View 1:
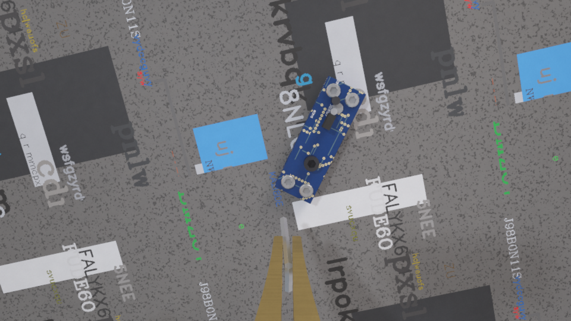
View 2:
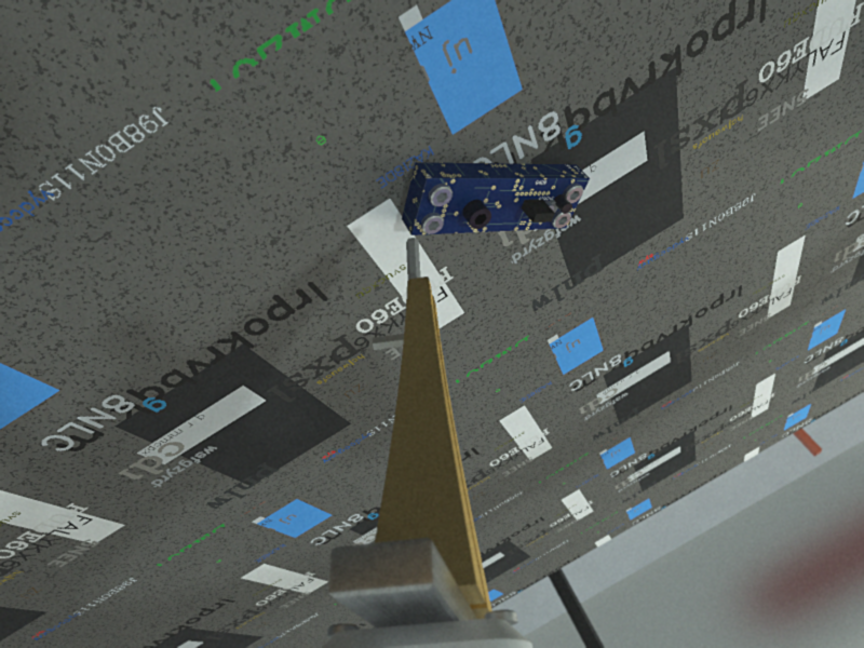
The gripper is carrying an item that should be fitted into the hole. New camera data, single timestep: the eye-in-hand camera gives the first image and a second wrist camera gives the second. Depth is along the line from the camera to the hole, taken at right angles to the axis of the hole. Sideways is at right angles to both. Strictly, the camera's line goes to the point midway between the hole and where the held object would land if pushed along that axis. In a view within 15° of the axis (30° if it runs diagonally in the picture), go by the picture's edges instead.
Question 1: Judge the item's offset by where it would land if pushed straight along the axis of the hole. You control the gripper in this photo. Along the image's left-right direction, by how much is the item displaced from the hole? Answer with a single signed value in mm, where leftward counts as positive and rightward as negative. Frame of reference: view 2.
+19.9 mm

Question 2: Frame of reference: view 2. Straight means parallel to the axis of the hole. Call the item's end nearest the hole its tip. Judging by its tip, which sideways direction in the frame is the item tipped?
Right

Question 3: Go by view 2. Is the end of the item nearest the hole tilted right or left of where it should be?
right

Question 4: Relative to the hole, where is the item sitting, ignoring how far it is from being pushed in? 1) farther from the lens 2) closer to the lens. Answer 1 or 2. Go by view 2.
2

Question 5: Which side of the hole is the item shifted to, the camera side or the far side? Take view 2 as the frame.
The camera side, 19.7 mm.

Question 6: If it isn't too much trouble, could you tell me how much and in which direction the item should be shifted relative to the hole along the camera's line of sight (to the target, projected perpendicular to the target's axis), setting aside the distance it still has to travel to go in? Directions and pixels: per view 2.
19.7 mm away from the camera
